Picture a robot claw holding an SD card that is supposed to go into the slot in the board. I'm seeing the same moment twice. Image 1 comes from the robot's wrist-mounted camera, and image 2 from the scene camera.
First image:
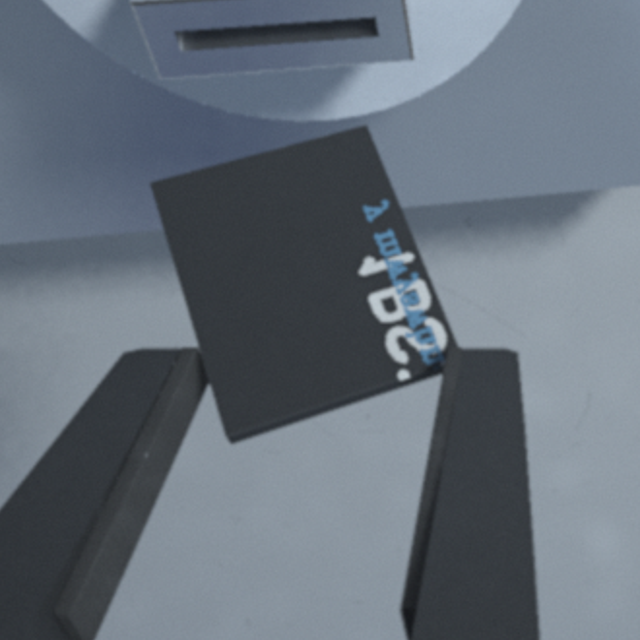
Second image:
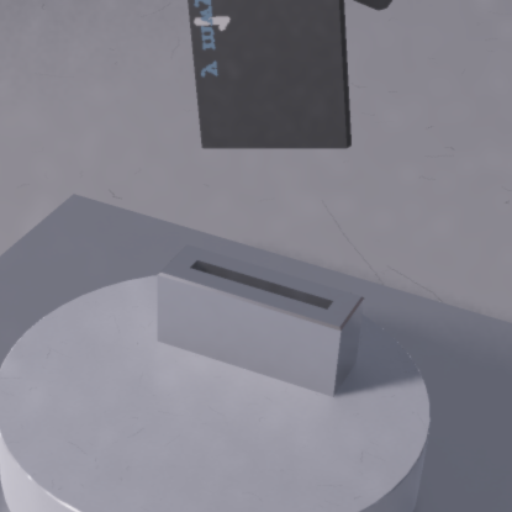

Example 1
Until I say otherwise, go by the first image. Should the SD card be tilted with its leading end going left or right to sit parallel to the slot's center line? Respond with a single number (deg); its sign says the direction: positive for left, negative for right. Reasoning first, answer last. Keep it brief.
Leading end at [262, 157]
30 mm back along its center line: [343, 384]
If it were straight, that would be at [244, 358]
The difference has a component of 103.1 px right
At about 10.87 px/mm, that's 103.1 / 10.87 = 9.5 mm
Its rear end leans asin(9.5 / 30) = 18° that way, so its leading end points left
Answer: -18
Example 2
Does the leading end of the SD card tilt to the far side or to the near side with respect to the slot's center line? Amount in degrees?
10° to the near side
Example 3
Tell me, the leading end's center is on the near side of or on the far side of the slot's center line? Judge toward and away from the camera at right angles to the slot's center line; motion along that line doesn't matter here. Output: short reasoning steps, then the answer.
The first image: leading end at [262, 157], slot at [278, 34]
The second image: leading end at [275, 147], slot at [261, 284]
Let g be the gap along the axis, d the offset away from the first image's camera, and s the offset to the right in the first image
s ≈ -0.6 mm
In the first image it looks 13.2 mm out along the axis: 0.51 g + 0.86 d = 13.2
In the second image it looks 20.6 mm out along the axis: 0.84 g + 0.42 d + 0.35 s = 20.6
Solving: g = 24.3 mm, d = 0.9 mm
Answer: Far side
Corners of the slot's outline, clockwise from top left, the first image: [173, 31], [375, 16], [379, 36], [181, 51]
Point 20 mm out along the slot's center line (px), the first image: [270, 129]
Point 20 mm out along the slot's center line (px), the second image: [268, 174]
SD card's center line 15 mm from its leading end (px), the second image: [267, 44]
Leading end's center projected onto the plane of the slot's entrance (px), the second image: [266, 284]
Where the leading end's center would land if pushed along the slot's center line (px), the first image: [273, 38]
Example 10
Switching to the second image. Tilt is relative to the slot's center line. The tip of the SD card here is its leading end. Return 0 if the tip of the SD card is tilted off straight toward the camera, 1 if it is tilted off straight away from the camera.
0
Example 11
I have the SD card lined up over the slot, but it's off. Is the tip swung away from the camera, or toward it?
Toward the camera.
